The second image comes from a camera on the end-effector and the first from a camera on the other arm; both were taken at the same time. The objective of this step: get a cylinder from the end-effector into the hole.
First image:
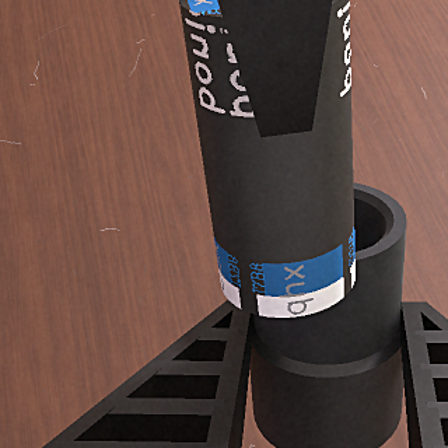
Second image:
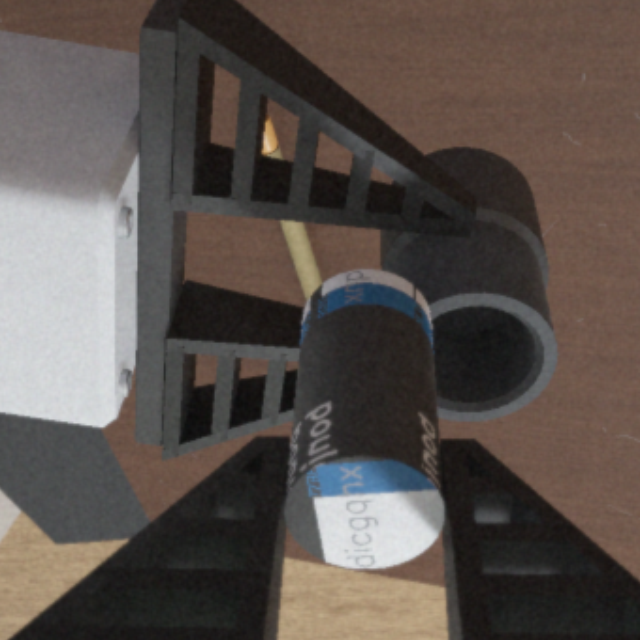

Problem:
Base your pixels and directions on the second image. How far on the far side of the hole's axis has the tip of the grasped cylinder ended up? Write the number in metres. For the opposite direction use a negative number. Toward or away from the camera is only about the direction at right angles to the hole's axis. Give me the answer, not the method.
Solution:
-0.0101

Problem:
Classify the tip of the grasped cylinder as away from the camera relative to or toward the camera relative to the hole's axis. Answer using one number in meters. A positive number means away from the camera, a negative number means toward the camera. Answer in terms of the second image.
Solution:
-0.0101

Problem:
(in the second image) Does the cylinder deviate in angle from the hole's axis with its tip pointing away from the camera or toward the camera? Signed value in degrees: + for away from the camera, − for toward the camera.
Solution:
2

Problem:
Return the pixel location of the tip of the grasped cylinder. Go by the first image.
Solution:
[288, 275]

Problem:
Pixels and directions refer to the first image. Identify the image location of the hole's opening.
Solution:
[326, 218]

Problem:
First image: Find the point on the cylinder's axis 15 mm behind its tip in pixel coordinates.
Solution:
[281, 191]

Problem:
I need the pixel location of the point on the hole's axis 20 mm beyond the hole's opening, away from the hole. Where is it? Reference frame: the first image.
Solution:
[325, 112]

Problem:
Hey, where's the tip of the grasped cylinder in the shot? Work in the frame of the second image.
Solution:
[366, 323]

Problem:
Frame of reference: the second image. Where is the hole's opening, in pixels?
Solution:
[473, 360]

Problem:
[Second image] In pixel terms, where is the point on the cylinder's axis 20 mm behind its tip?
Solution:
[365, 401]

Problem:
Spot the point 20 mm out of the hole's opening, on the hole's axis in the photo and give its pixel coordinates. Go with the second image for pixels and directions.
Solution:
[482, 443]

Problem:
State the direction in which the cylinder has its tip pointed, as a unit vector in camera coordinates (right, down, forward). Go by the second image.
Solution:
[0.02, -0.63, 0.78]

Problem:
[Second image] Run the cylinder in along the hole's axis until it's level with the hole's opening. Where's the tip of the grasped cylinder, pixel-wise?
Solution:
[366, 319]

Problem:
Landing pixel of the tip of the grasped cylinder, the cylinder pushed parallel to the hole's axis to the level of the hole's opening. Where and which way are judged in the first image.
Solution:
[288, 281]
